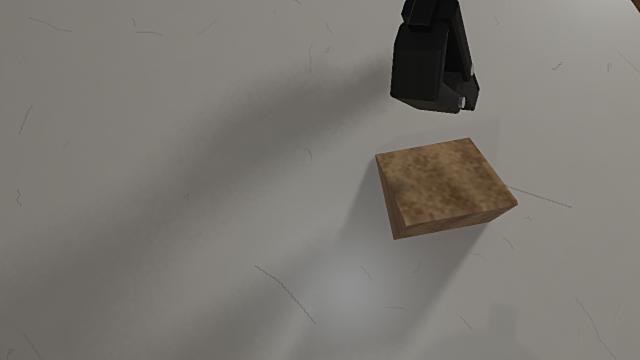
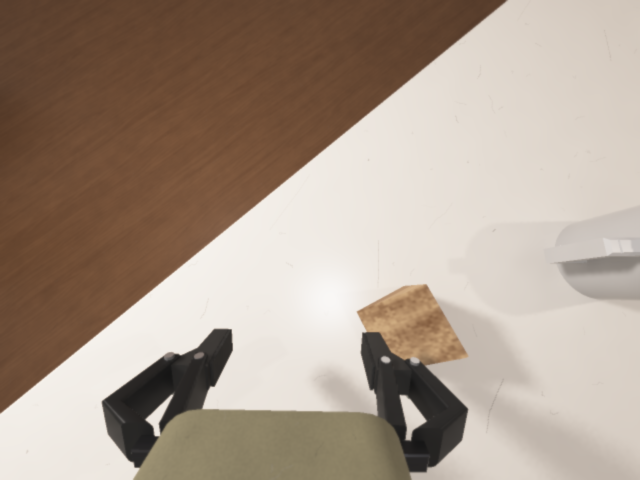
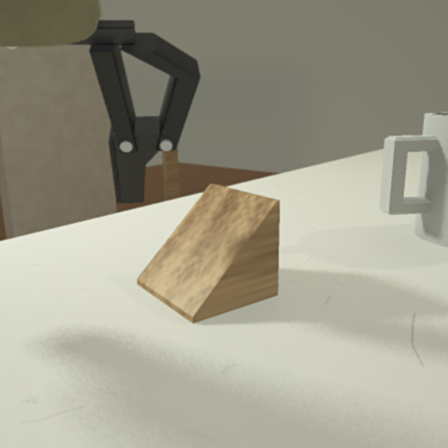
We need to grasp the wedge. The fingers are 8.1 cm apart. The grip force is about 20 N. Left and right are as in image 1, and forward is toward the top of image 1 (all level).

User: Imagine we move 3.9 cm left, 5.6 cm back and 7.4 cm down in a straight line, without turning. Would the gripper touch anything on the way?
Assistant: Yes
